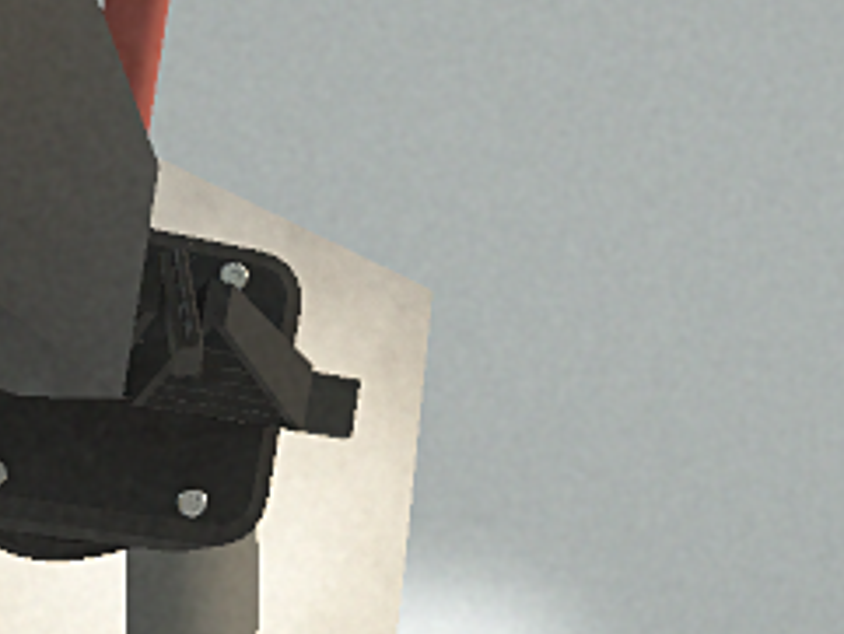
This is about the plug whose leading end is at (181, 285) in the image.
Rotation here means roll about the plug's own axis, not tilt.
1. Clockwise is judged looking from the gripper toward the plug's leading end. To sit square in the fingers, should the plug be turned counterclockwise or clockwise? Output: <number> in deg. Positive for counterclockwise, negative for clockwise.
19
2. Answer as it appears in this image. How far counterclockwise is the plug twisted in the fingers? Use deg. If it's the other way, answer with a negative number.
19
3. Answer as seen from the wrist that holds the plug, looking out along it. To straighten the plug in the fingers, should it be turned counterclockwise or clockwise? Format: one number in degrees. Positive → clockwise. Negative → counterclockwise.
-19
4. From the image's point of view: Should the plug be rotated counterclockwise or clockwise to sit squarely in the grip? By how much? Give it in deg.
19° clockwise
